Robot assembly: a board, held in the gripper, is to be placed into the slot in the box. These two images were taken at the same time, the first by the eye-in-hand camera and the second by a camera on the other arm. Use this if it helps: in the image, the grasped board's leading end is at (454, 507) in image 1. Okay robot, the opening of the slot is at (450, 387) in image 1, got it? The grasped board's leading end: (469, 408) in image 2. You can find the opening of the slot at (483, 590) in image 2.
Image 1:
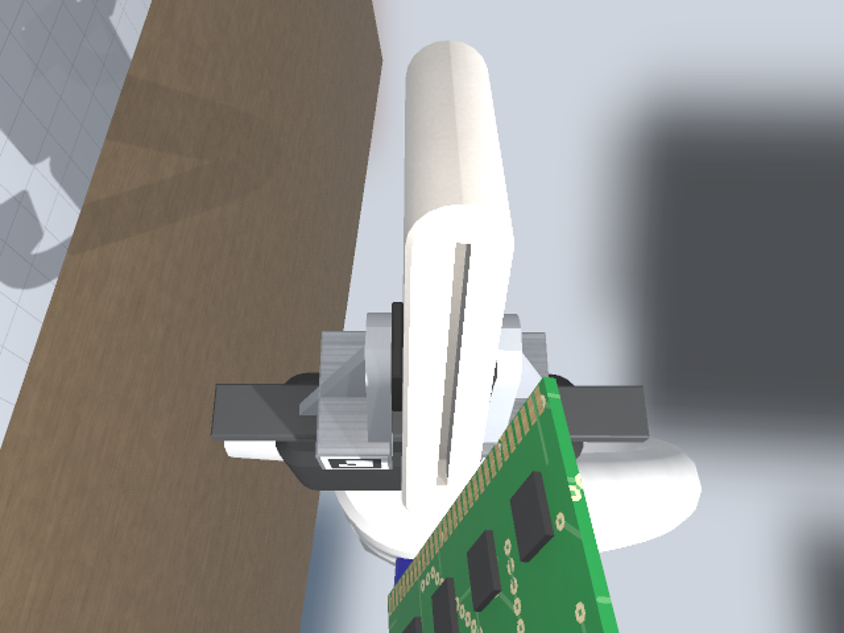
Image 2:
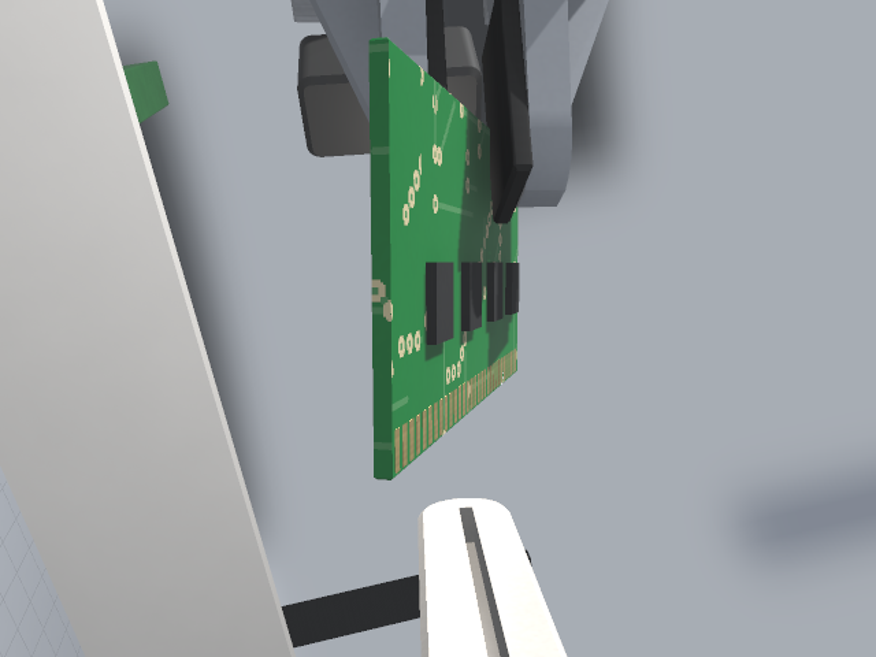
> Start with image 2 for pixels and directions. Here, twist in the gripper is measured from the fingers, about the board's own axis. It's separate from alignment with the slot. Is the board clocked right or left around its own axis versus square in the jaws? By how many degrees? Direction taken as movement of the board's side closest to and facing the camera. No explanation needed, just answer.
Left, 20.3 degrees

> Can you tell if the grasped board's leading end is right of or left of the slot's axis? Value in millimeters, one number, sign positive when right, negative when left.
-0.5

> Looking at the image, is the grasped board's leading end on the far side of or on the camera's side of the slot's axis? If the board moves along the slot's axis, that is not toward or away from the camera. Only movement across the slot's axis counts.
Far side

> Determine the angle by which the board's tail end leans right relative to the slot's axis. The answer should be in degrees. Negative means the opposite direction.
3.3

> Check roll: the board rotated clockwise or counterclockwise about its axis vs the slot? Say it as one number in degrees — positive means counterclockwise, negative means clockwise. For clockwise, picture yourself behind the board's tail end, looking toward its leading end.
-17.0

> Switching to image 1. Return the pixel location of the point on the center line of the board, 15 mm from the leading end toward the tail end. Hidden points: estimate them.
(466, 611)

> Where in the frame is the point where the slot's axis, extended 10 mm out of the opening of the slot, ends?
(453, 437)

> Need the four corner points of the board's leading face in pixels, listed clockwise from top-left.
(538, 380), (551, 382), (397, 593), (389, 592)

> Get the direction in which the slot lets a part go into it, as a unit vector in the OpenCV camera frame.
[-0.01, -0.73, 0.69]

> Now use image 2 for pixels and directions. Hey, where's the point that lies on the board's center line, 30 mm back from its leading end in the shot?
(469, 156)

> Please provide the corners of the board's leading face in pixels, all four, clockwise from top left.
(378, 476), (506, 372), (516, 372), (397, 477)

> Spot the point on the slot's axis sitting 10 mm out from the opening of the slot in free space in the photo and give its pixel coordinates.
(479, 511)

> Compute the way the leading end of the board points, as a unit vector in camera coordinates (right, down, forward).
[0.00, 1.00, 0.09]

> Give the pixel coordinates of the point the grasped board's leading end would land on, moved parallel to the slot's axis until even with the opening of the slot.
(480, 588)

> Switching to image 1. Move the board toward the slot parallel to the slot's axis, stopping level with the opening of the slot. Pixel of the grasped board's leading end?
(448, 384)

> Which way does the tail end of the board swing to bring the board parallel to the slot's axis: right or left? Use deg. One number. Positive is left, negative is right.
3.3
